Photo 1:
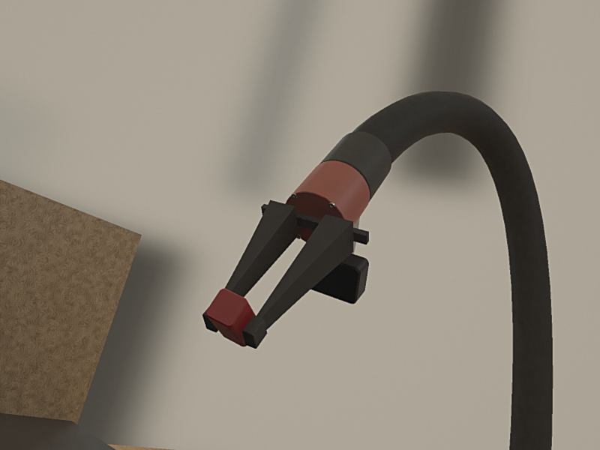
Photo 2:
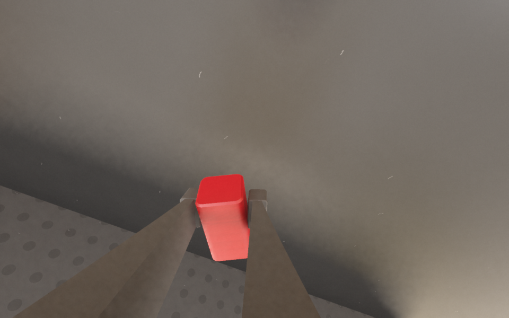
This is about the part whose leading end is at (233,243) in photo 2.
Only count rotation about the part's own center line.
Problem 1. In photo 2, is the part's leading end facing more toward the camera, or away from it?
away

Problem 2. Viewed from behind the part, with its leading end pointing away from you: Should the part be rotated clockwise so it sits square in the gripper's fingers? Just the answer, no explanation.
yes

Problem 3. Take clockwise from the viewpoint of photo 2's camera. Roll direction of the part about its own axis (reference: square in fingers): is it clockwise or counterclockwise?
counterclockwise

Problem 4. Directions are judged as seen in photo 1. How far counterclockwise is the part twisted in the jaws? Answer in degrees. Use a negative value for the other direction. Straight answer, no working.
-4
